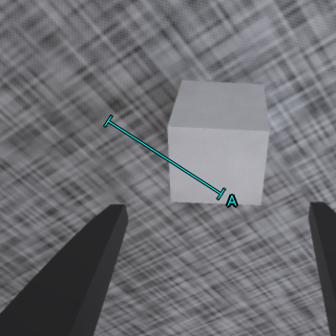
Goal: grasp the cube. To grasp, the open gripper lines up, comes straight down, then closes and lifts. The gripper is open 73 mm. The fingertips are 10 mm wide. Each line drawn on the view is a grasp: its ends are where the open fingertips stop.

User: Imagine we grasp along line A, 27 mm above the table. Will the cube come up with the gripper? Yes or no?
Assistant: No
